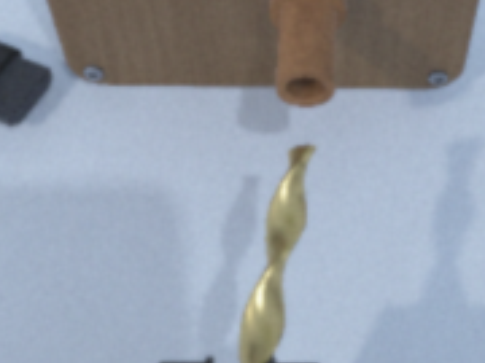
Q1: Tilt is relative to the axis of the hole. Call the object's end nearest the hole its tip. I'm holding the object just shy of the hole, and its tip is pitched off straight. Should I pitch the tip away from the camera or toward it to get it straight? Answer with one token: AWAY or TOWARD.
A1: AWAY
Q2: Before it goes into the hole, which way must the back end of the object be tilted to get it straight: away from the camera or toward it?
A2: The back end must be tilted 5° toward the camera.
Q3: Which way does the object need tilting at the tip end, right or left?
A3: Left
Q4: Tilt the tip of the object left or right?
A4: Left
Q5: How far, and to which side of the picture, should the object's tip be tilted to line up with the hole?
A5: 10° to the left
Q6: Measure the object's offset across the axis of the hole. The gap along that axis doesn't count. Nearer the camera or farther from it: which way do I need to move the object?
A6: Farther from it.
